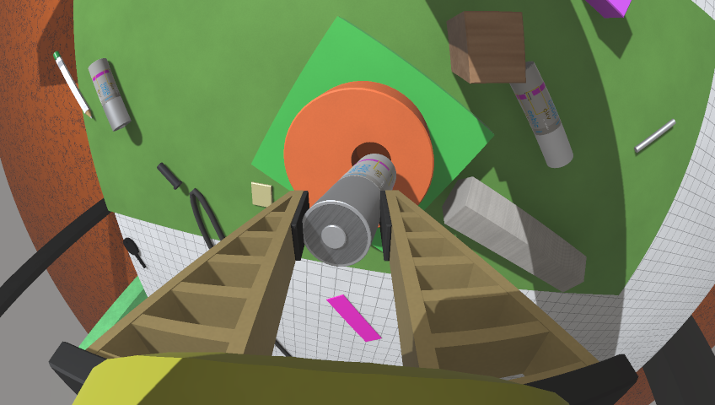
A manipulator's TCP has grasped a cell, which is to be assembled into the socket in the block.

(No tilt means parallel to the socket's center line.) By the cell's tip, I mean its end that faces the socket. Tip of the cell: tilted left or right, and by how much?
Right by 6°
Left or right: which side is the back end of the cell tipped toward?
Left
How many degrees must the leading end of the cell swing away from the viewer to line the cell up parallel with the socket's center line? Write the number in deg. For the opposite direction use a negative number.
-9
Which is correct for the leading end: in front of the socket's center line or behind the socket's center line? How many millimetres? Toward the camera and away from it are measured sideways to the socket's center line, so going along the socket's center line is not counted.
behind, 0.4 mm
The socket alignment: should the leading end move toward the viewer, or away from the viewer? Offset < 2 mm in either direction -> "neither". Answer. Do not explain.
neither
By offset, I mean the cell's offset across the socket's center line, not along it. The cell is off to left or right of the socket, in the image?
Right
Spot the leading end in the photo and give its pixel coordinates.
[375, 174]
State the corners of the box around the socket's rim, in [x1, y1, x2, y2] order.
[351, 141, 391, 179]
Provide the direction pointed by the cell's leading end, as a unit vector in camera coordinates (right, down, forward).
[0.22, -0.33, 0.92]
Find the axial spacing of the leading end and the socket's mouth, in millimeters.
13.6 mm
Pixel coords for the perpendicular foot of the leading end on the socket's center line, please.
[367, 171]
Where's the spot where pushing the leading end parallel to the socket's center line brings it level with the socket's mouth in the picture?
[378, 163]
